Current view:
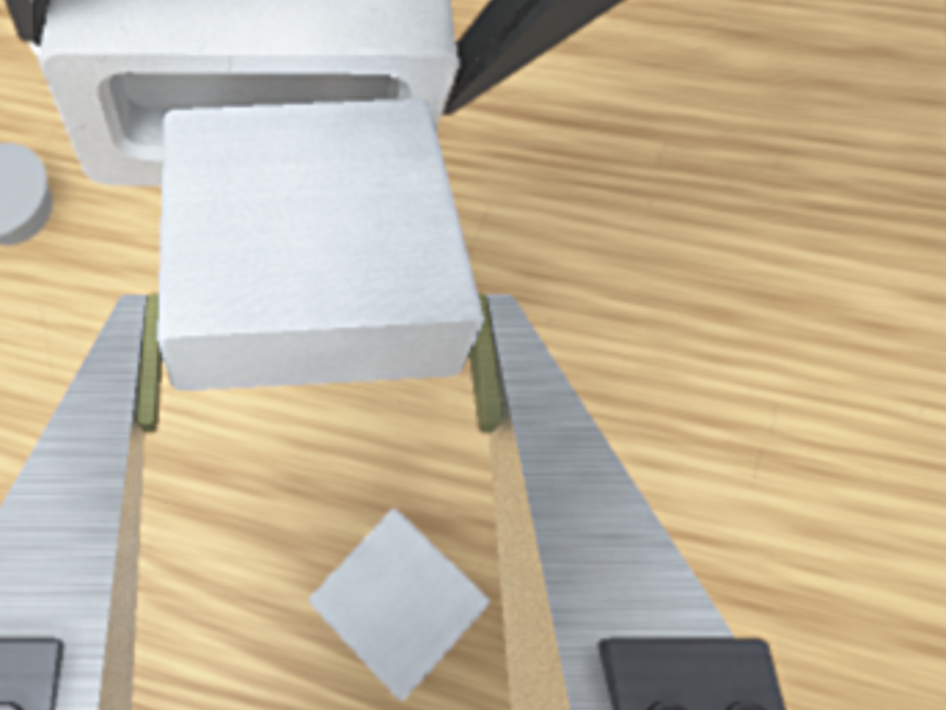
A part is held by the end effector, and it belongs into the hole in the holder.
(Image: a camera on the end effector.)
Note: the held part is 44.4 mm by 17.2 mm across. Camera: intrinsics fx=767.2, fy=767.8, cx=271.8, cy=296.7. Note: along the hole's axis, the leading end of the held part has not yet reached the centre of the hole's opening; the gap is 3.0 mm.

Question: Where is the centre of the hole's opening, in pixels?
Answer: (255, 120)

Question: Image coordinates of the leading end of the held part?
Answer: (296, 139)

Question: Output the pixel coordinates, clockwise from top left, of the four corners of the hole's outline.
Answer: (103, 79), (404, 81), (386, 156), (126, 154)

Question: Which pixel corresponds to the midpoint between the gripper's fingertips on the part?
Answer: (315, 299)

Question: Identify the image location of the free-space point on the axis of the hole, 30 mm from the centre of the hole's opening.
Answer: (251, 277)

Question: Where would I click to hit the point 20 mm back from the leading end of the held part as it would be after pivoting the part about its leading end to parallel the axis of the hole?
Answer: (297, 241)

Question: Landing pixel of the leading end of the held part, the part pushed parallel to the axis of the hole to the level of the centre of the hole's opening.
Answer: (296, 125)

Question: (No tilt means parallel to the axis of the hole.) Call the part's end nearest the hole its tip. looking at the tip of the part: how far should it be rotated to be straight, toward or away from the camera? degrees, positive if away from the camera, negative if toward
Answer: -11°

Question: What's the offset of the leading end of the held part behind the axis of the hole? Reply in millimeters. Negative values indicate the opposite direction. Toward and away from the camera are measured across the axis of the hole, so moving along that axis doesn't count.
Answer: +1.3

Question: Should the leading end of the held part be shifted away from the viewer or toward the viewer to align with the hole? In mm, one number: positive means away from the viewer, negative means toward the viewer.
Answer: -1.3

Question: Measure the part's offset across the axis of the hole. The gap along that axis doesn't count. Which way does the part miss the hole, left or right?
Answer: right

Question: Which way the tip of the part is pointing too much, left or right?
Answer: It points too much to the left.

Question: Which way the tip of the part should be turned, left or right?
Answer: It should be turned to the right.
